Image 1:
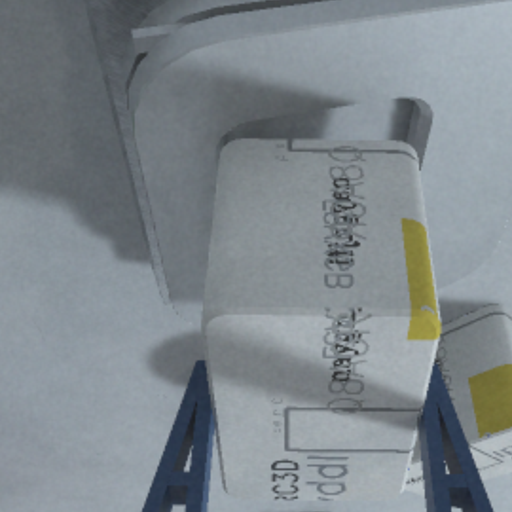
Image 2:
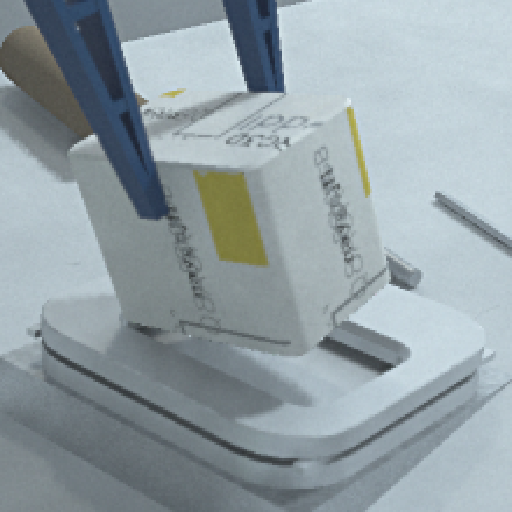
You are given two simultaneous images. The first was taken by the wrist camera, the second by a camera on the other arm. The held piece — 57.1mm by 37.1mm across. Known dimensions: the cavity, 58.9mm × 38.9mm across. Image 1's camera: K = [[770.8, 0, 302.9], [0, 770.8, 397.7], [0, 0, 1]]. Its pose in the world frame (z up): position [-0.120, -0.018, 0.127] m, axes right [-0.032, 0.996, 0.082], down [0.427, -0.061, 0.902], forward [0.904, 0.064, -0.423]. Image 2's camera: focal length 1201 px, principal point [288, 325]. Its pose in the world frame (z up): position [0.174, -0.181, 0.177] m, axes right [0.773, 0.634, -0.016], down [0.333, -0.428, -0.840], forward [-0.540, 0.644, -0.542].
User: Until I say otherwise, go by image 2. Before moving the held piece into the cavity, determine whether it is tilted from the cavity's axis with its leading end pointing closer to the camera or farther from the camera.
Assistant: farther

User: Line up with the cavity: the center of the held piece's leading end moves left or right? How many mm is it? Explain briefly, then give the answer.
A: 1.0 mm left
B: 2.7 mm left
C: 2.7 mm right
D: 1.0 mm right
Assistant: Leading end at [254, 300], cavity at [263, 333]
Gap along the axis ≈ 9.6 mm
Pushed straight in, it lands at [251, 336]
Its miss has a component of 11.5 px left
Scale that way ≈ 4.22 px/mm
Offset = 11.5 / 4.22 = 2.7 mm
So: C

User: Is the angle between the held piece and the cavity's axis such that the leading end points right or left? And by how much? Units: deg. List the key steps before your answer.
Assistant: Leading end at [254, 300]
30 mm back along its center line: [221, 183]
If it were straight, that would be at [264, 177]
The difference has a component of 42.0 px left
At about 4.52 px/mm, that's 42.0 / 4.52 = 9.3 mm
Its back end leans asin(9.3 / 30) = 18° that way, so its leading end points right
So: 18° right

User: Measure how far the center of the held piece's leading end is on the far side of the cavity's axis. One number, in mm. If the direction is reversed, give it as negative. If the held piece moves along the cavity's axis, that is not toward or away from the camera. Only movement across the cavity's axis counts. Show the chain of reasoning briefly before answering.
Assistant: Image 2: leading end at [254, 300], cavity at [263, 333]
Image 1: leading end at [315, 254], cavity at [319, 218]
Let g be the gap along the axis, d the offset away from image 2's camera, and s the offset to the right in image 2
s ≈ -2.7 mm
In image 2 it looks 7.6 mm out along the axis: 0.9 g + 0.44 d = 7.6
In image 1 it looks -3.1 mm across the axis (right is positive): 0.91 d + 0.42 s = -3.1
Solving: g = 9.5 mm, d = -2.2 mm
So: -2.2

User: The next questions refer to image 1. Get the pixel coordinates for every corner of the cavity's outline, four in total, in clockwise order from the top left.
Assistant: [223, 133], [427, 101], [387, 278], [238, 306]

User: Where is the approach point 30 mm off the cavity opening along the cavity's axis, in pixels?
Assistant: [355, 334]

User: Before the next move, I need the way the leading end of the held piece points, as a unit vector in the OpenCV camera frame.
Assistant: [0.00, -0.80, 0.60]

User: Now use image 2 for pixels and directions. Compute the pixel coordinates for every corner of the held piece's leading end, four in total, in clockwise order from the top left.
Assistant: [122, 320], [218, 251], [394, 278], [298, 360]

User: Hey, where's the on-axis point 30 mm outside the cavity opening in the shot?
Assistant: [273, 215]

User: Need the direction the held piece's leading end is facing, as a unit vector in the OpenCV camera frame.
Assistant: [0.23, 0.85, 0.48]

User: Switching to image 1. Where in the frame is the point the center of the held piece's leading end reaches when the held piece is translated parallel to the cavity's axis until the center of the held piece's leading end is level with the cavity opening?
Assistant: [304, 218]

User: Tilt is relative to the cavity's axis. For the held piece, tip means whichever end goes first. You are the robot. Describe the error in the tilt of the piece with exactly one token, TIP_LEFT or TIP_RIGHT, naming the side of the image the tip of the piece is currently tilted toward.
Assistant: TIP_RIGHT

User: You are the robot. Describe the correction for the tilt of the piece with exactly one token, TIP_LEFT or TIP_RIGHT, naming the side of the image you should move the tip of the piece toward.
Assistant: TIP_LEFT
